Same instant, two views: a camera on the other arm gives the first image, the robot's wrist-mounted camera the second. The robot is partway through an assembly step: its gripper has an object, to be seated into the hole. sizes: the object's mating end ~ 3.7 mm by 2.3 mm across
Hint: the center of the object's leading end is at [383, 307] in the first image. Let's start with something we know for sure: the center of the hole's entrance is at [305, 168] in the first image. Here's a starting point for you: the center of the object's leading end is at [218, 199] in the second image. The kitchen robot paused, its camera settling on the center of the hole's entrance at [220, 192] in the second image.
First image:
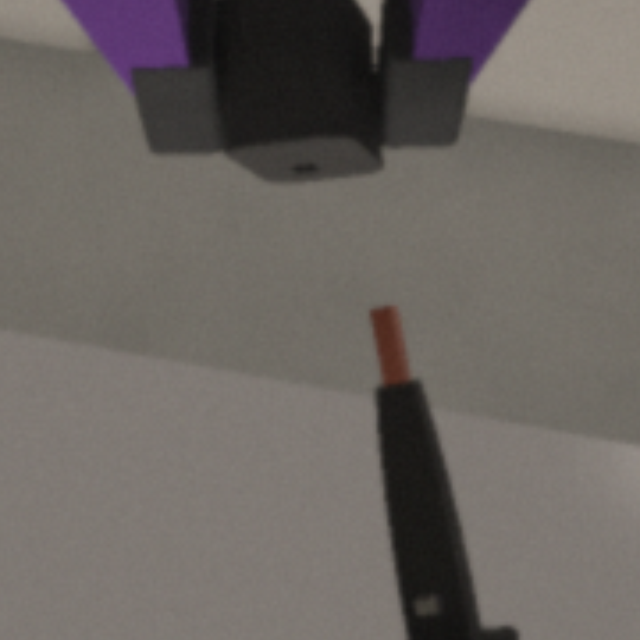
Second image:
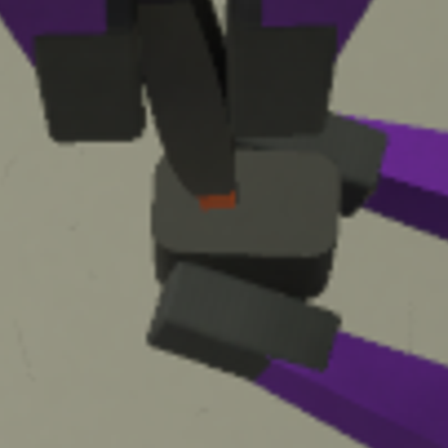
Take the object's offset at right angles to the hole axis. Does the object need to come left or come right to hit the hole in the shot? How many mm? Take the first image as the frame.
Left, 7 mm

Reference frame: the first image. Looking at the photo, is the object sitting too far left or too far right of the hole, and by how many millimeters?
Too far right, 7 mm

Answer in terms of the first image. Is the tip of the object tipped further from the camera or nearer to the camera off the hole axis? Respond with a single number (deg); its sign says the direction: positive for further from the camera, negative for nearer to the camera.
-3

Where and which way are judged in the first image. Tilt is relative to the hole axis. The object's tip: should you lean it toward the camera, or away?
away

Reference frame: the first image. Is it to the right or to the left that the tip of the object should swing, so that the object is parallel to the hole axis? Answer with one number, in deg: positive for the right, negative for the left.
6

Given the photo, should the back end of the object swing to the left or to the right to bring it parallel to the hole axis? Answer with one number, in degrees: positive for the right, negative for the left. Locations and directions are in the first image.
-6

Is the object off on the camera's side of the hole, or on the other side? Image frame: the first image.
the camera's side

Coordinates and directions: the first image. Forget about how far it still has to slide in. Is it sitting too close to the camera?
Yes

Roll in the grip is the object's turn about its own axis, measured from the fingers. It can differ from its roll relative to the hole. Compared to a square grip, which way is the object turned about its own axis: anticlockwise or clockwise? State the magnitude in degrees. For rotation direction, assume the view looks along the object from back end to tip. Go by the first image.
Can't tell exactly from this view: somewhere between 27° clockwise and 7° anticlockwise. A closer look or another angle would help.

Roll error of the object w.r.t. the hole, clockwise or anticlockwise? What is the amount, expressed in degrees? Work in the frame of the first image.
Hard to tell from this view: probably between 5° clockwise and 29° anticlockwise. A closer look or another angle would help.
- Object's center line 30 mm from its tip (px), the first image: [436, 589]
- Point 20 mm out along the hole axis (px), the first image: [319, 354]
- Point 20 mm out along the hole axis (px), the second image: [221, 121]
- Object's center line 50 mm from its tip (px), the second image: [173, 20]
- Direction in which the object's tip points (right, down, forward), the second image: [0.15, 0.22, 0.96]
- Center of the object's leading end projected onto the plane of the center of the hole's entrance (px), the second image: [217, 249]
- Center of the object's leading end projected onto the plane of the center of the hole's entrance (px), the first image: [371, 160]

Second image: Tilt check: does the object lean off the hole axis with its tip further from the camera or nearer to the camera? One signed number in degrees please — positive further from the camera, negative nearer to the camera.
5

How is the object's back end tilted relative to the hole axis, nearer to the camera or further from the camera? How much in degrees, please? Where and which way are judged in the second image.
Nearer, 5°
